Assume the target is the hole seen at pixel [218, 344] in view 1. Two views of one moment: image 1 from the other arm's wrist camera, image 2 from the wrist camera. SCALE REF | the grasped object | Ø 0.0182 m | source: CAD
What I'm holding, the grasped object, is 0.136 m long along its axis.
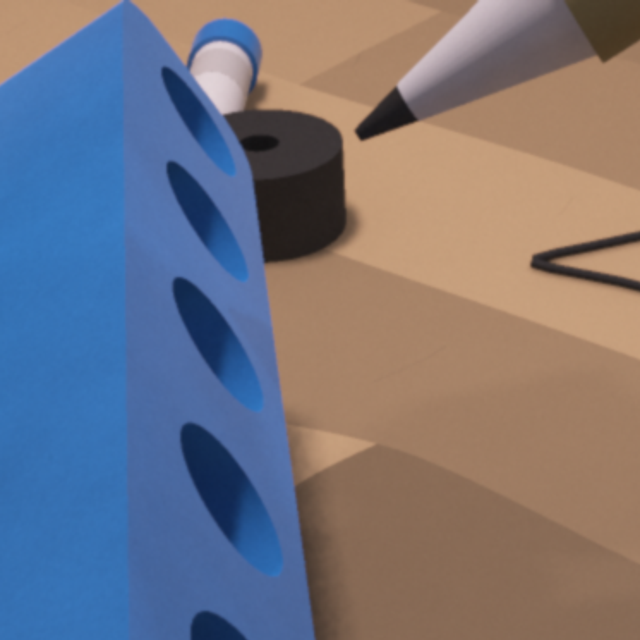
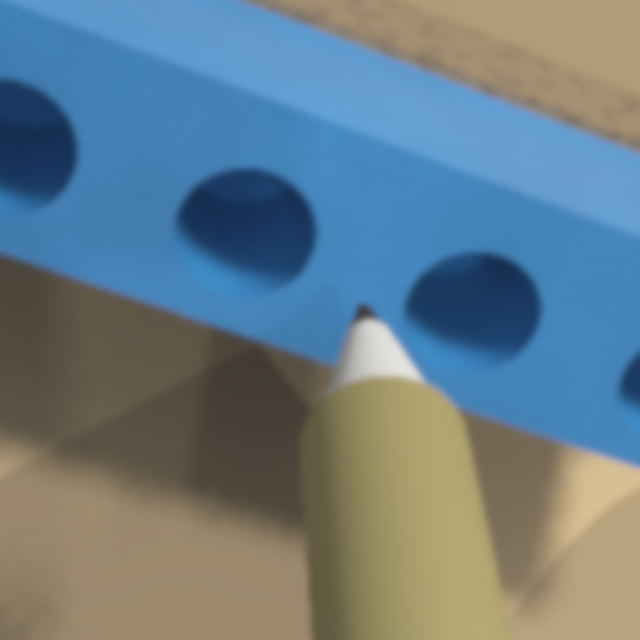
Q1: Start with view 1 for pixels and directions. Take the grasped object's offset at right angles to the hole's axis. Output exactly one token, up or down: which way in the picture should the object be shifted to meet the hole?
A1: down
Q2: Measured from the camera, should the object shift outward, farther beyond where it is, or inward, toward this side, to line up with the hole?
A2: Inward
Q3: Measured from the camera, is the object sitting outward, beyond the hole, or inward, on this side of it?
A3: Outward
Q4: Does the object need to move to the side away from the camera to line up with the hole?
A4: No
